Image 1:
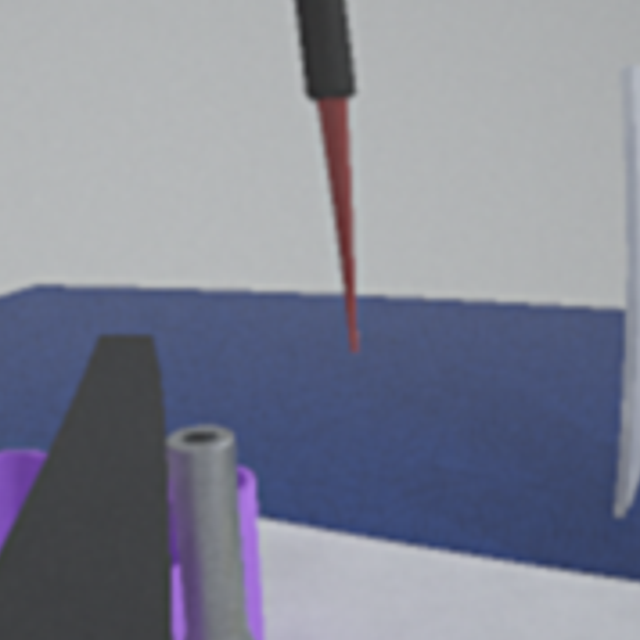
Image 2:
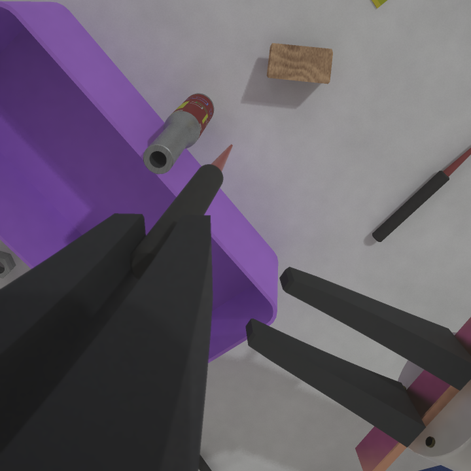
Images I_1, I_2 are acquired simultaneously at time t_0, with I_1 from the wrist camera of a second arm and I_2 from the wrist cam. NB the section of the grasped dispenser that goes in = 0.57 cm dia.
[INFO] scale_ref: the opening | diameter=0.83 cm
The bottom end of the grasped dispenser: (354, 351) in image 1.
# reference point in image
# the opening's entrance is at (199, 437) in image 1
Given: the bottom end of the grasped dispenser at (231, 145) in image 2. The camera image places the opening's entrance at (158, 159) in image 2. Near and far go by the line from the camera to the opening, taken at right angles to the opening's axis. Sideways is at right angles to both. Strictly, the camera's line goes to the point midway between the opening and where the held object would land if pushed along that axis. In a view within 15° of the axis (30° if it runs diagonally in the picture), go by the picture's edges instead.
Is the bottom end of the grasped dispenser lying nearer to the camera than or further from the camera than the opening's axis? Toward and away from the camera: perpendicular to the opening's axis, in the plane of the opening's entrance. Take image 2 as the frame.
nearer
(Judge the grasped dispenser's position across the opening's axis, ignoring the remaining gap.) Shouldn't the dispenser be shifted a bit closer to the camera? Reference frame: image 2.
No
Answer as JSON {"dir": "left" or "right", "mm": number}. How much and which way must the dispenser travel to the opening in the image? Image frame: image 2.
{"dir": "left", "mm": 24.2}
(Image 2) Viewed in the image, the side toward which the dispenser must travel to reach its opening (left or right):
Left
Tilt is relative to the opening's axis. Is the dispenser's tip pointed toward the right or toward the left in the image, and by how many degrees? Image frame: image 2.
Toward the right, 4°
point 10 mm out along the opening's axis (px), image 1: (195, 392)
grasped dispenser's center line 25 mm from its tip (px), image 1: (343, 213)
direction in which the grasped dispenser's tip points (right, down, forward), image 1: [0.11, 0.97, 0.21]
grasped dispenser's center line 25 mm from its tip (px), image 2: (220, 161)
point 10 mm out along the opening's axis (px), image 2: (153, 165)
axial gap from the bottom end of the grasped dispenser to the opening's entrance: 23.0 mm
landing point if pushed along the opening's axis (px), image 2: (236, 132)
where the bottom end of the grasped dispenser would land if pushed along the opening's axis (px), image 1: (358, 470)
